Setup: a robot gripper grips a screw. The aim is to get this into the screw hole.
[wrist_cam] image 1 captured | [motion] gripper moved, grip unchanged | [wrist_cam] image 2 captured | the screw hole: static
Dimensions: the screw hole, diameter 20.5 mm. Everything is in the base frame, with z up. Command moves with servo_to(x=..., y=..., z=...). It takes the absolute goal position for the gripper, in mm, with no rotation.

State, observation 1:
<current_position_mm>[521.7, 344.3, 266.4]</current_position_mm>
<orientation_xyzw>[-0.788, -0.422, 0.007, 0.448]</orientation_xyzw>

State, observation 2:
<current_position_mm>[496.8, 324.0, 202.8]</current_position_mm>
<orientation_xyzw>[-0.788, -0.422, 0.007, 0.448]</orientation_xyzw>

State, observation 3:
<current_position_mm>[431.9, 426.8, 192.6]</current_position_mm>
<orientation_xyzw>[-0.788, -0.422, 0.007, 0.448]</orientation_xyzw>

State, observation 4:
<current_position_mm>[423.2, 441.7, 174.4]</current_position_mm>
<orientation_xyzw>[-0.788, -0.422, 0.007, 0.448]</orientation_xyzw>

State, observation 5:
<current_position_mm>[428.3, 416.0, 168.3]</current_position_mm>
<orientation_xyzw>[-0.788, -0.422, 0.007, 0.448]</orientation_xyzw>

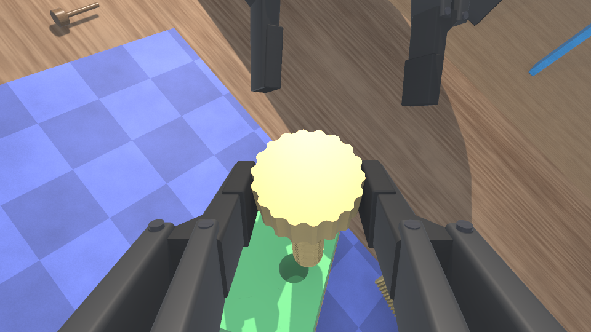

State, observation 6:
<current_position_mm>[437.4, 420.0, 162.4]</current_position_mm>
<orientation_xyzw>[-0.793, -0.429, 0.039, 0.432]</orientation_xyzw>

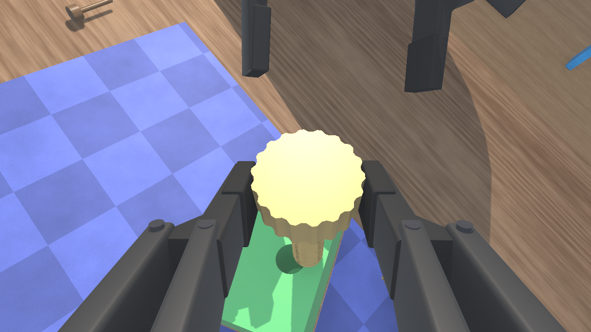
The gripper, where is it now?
[437.4, 420.0, 162.4]
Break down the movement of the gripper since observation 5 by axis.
[9.1, 4.0, -5.9]
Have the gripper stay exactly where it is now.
servo_to(x=437.4, y=420.0, z=162.4)
